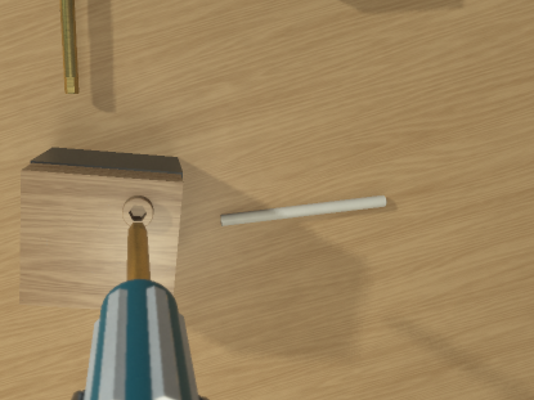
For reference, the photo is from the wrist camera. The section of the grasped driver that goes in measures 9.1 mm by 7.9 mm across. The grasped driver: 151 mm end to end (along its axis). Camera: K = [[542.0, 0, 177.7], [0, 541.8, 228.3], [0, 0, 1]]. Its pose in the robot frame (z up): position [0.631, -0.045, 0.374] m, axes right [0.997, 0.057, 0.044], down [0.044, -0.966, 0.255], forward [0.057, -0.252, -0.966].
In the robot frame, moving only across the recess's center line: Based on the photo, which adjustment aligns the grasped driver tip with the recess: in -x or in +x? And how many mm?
-x, 0.6 mm

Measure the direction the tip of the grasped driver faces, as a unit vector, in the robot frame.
[-0.04, 0.08, -1.00]

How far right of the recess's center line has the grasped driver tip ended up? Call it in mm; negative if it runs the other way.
+0.5

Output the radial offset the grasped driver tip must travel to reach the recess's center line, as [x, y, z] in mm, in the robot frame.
[-0.6, 2.8, 0.0]

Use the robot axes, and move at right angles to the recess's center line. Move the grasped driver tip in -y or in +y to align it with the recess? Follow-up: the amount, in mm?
+y, 2.8 mm

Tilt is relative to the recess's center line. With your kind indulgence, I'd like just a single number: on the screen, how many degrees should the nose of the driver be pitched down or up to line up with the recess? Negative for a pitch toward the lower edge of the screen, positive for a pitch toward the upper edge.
-4°

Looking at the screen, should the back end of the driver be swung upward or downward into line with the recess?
upward

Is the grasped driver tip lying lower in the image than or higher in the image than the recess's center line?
lower

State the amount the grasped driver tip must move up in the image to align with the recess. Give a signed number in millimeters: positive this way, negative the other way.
+2.8

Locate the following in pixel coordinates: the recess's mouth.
[137, 213]

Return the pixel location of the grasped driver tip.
[137, 229]

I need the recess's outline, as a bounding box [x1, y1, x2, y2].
[129, 205, 146, 221]

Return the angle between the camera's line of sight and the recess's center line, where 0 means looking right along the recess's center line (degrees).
13°

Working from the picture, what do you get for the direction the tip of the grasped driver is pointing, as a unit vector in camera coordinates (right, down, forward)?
[-0.08, -0.33, 0.94]

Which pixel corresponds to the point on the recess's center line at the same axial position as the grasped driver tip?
[136, 224]

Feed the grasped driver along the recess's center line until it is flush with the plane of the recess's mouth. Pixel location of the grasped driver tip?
[138, 218]
